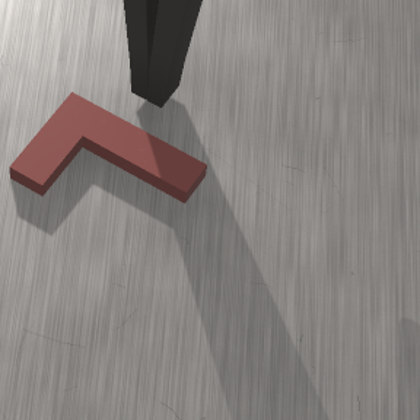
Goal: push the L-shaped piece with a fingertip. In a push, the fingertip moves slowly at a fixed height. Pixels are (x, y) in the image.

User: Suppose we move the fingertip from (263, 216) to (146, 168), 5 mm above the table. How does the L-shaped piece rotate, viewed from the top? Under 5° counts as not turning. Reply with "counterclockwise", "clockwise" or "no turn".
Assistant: no turn
